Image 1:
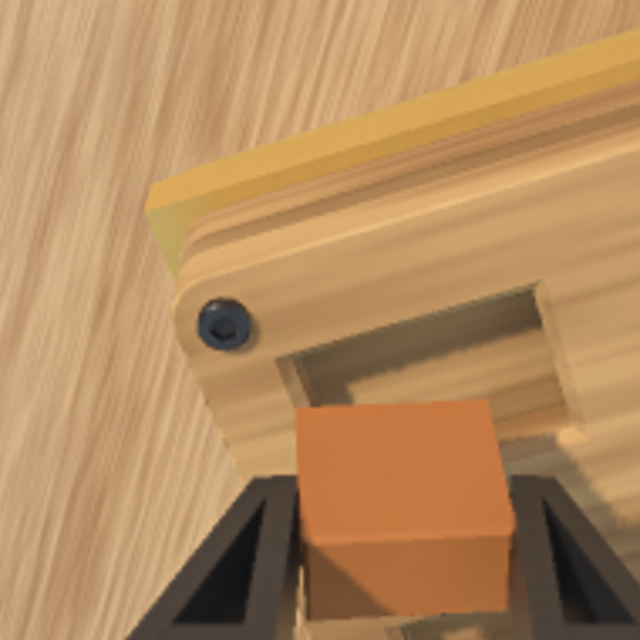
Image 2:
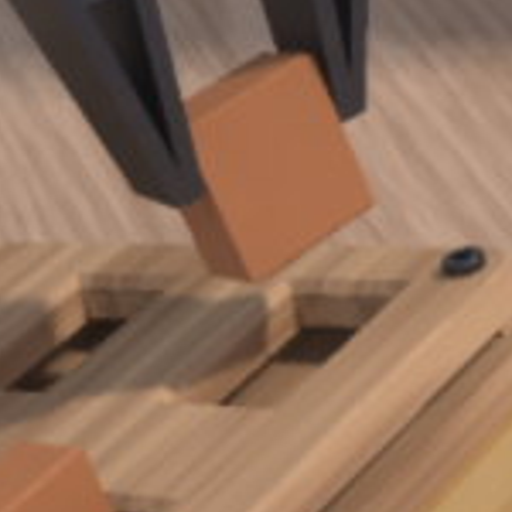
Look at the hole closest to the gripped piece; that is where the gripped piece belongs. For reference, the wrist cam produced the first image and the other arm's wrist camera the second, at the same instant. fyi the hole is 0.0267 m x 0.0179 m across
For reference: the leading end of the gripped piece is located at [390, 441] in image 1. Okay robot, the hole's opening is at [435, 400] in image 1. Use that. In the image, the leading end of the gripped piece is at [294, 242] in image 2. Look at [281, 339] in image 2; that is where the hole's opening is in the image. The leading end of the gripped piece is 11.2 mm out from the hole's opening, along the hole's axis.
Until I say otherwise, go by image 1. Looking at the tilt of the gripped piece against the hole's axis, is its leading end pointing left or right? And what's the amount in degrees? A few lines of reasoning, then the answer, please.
Leading end at [390, 441]
20 mm back along its center line: [408, 573]
If it were straight, that would be at [398, 560]
The difference has a component of 8.6 px right
At about 10.97 px/mm, that's 8.6 / 10.97 = 0.8 mm
Its rear end leans asin(0.8 / 20) = 2° that way, so its leading end points left
Answer: Left, 2 degrees
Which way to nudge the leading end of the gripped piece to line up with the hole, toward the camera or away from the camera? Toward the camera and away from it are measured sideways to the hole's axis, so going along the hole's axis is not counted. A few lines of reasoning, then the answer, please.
Image 1: leading end at [390, 441], hole at [435, 400]
Image 2: leading end at [294, 242], hole at [281, 339]
Let g be the gap along the axis, d the offset away from image 1's camera, and s the offset to the right in image 1
s ≈ -5.1 mm
In image 1 it looks 3.7 mm out along the axis: 0.52 g + 0.85 d + 0.02 s = 3.7
In image 2 it looks 10.5 mm out along the axis: 0.91 g + 0.35 d - 0.22 s = 10.5
Solving: g = 11.2 mm, d = -2.4 mm
Answer: Away
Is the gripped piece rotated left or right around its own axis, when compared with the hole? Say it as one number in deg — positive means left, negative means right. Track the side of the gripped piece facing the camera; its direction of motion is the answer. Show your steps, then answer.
Across its leading end, its midline runs from [301, 446] to [479, 437]
Matched to the hole, that would run from [306, 466] to [476, 416]
So it's rolled about 17° right
Answer: -17
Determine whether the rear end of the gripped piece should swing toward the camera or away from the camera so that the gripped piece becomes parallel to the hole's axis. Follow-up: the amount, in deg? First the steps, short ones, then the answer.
If it were straight, the gripped piece would be seen about 33° from end-on
It's seen about 37° from end-on
Its rear end leans 37 - 33 = 4° away from the camera, so its leading end points toward the camera
Answer: Toward, 4 degrees
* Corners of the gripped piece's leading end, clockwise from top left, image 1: [299, 408], [480, 400], [477, 473], [302, 482]
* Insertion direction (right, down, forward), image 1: [-0.04, -0.56, 0.83]
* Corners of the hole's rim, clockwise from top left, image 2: [162, 394], [288, 283], [397, 286], [273, 402]
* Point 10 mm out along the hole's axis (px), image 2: [254, 268]
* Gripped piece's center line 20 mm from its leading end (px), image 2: [226, 94]
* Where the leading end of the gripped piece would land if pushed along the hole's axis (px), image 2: [323, 322]
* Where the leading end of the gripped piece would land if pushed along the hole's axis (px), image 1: [386, 385]
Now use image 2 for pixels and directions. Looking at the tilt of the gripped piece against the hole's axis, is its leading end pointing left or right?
Right
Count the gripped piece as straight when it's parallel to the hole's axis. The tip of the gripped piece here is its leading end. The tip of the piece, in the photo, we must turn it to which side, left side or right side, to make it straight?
left
